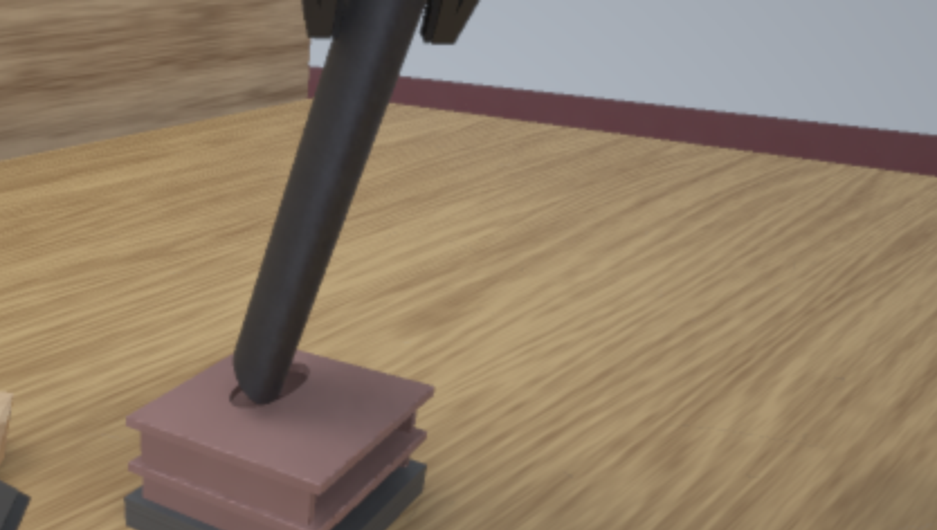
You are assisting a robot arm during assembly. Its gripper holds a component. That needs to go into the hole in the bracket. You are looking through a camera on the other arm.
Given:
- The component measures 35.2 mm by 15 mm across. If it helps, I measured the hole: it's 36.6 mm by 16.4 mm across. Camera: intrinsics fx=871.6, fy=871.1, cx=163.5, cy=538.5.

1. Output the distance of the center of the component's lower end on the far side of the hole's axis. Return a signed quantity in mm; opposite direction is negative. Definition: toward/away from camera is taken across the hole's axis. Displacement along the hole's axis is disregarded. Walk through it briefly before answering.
Leading end at (256, 371), hole at (270, 384)
Gap along the axis ≈ 7.1 mm
Pushed straight in, it lands at (255, 393)
Its miss has a component of 10.0 px toward the camera
Scale that way ≈ 1.49 px/mm
Offset = 10.0 / 1.49 = 6.7 mm
So: -6.7

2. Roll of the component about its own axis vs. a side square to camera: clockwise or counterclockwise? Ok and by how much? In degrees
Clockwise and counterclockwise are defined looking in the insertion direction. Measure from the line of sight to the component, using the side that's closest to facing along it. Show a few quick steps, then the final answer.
Across its leading end, its midline runs from (235, 367) to (277, 375)
Square to the camera, that would run from (236, 364) to (277, 378)
So it's rolled about 13° counterclockwise
So: Counterclockwise, 13°

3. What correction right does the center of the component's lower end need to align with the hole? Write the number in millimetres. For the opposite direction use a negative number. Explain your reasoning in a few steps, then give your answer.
Leading end at (256, 371), hole at (270, 384)
Gap along the axis ≈ 7.1 mm
Pushed straight in, it lands at (255, 393)
Its miss has a component of 14.1 px left
Scale that way ≈ 3.39 px/mm
Offset = 14.1 / 3.39 = 4.2 mm
So: 4.2

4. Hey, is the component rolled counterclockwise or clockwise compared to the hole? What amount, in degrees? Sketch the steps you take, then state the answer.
Across its leading end, its midline runs from (235, 367) to (277, 375)
Matched to the hole, that would run from (239, 360) to (274, 382)
So it's rolled about 37° counterclockwise
So: Counterclockwise, 37°

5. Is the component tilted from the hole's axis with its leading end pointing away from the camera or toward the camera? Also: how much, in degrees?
Away, 8°

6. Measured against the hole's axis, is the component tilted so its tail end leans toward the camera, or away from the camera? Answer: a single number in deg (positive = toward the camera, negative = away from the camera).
8

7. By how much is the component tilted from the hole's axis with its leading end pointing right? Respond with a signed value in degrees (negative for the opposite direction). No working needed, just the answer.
-14

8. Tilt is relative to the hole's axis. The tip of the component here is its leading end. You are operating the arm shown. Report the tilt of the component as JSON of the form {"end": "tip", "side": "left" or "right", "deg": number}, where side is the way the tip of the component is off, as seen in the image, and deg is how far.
{"end": "tip", "side": "left", "deg": 14}
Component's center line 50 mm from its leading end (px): (313, 205)
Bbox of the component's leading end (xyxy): [235, 340, 278, 404]
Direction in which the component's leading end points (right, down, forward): [-0.21, 0.69, 0.69]
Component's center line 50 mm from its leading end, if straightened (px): (264, 190)
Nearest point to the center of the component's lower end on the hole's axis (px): (271, 362)
